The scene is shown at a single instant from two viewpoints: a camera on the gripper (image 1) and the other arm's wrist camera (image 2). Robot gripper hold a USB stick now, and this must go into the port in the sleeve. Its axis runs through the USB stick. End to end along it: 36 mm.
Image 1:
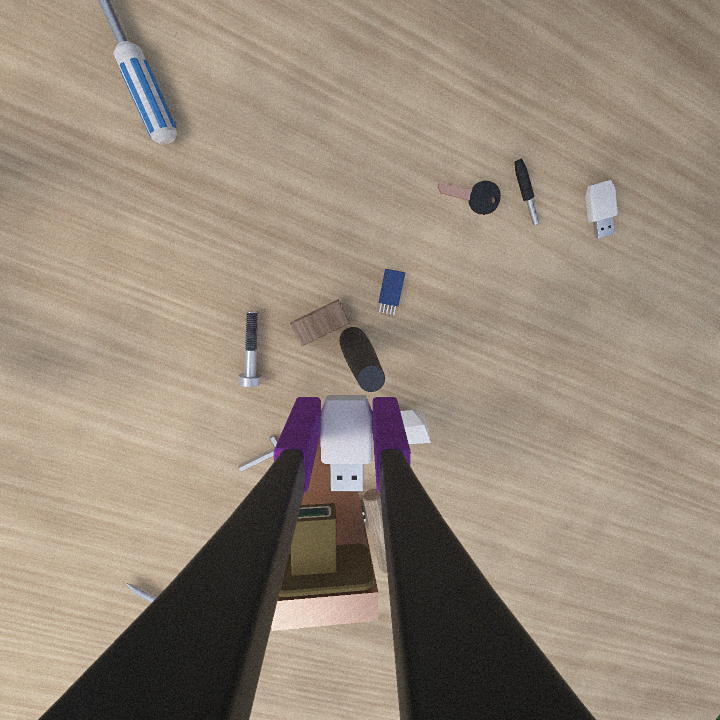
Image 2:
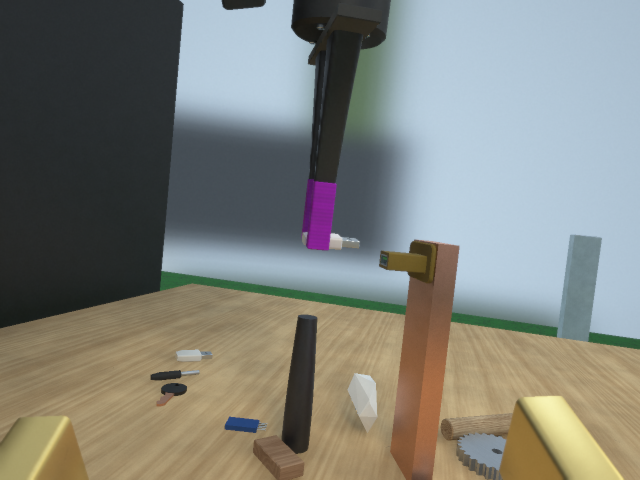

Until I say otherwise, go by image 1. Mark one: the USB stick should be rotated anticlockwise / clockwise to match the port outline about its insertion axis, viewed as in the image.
anticlockwise

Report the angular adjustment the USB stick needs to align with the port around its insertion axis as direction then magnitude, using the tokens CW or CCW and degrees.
CCW 7

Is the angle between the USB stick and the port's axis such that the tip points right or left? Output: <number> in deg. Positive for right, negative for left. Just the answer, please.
0

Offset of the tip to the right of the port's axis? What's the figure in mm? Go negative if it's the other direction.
+13.3

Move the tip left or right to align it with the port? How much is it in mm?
left, 13.3 mm

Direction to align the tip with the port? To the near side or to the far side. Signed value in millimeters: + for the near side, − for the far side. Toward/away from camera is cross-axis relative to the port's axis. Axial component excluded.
-7.8

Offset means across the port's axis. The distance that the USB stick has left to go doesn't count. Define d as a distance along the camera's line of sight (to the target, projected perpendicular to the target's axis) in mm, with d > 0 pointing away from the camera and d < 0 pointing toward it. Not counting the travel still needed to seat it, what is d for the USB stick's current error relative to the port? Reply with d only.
-7.8
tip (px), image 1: (347, 488)
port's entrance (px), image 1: (312, 512)
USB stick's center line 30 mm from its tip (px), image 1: (346, 413)
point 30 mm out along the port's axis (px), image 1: (311, 443)
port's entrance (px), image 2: (383, 260)
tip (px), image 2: (357, 243)
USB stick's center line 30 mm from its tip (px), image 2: (312, 239)
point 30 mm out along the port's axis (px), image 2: (337, 255)
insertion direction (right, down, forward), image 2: [0.98, 0.09, 0.16]
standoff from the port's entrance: 15.0 mm
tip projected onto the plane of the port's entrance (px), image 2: (379, 245)
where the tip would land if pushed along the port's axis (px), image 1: (347, 523)
